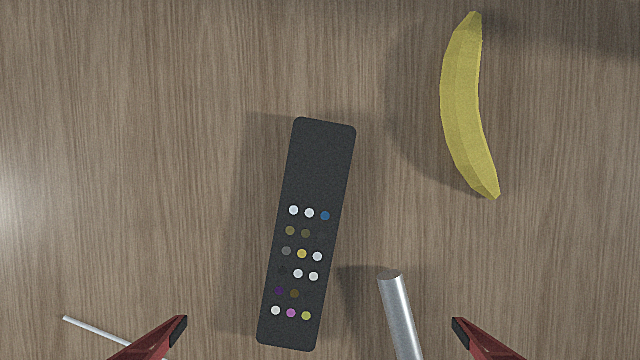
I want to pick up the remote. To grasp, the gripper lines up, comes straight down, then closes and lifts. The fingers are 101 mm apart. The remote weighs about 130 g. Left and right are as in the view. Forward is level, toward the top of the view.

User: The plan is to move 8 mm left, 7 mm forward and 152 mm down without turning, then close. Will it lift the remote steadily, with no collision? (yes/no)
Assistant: yes

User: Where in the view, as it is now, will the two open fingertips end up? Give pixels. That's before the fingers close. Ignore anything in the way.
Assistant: (245, 219) and (374, 220)

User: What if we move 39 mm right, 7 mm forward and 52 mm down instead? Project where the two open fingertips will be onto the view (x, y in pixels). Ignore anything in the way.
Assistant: (297, 258) and (493, 260)

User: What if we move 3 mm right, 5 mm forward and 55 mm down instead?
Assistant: (229, 261) and (421, 263)
